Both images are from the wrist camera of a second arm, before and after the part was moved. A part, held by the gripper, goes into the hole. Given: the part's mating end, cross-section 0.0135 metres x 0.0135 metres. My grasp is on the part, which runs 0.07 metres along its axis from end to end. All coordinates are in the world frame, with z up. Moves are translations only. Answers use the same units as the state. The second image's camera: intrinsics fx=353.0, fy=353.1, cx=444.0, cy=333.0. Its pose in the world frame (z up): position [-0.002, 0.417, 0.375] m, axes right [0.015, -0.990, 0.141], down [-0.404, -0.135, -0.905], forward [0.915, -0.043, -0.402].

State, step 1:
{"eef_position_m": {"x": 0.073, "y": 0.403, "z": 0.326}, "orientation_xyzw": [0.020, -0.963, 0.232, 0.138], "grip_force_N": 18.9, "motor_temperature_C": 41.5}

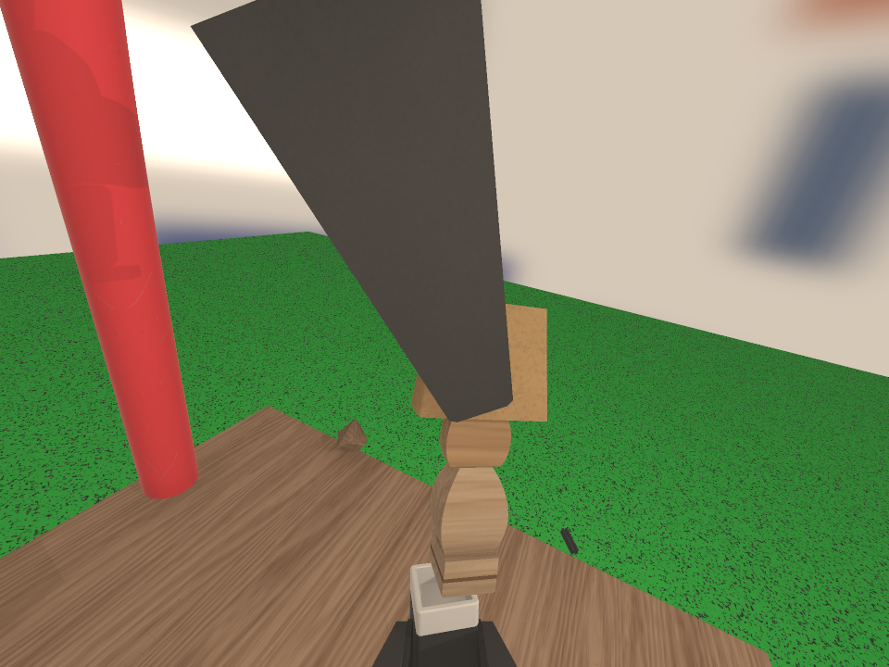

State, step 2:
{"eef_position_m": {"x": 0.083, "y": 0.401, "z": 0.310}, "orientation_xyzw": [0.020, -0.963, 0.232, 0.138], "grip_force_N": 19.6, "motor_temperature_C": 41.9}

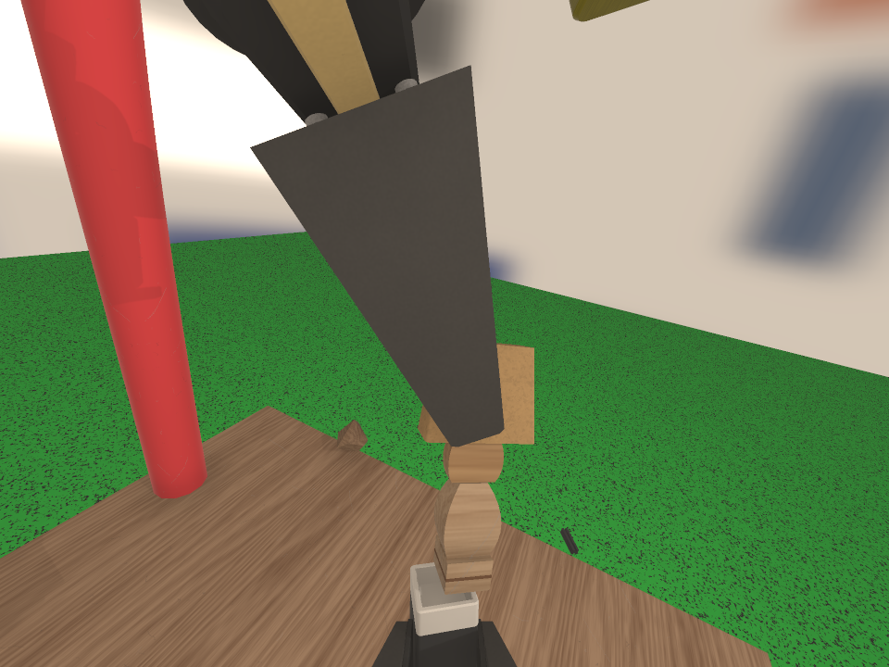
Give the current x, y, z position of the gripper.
{"x": 0.083, "y": 0.401, "z": 0.310}

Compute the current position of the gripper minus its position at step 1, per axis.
{"x": 0.010, "y": -0.002, "z": -0.016}
